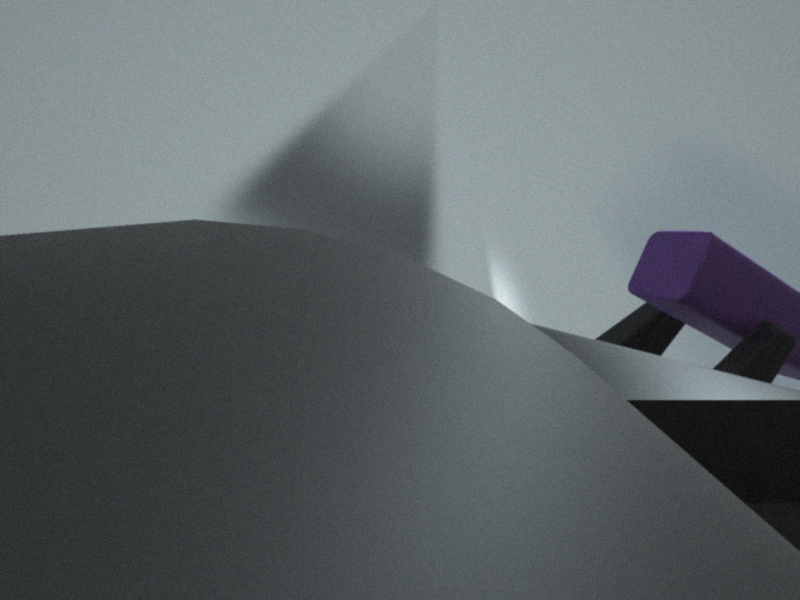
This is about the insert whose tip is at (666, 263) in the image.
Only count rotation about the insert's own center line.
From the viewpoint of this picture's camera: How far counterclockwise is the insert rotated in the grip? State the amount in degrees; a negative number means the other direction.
27
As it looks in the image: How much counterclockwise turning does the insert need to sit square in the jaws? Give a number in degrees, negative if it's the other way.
-27
